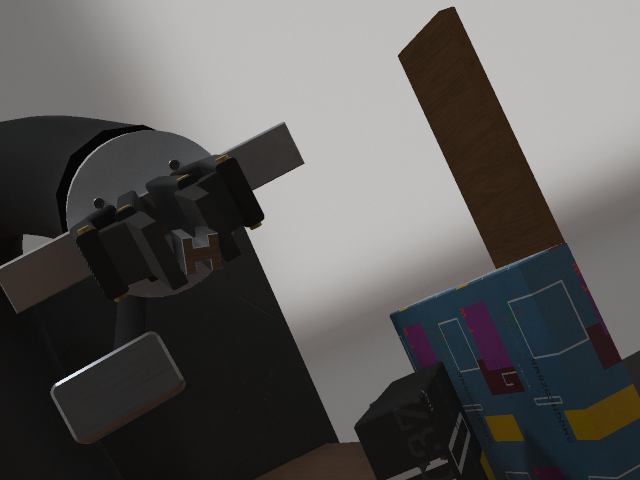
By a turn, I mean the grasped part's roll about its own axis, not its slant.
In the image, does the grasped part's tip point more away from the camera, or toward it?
Toward

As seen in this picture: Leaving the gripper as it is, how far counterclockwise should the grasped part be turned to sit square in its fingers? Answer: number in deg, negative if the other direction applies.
19

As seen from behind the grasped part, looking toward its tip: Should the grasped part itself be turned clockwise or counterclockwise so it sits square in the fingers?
Clockwise
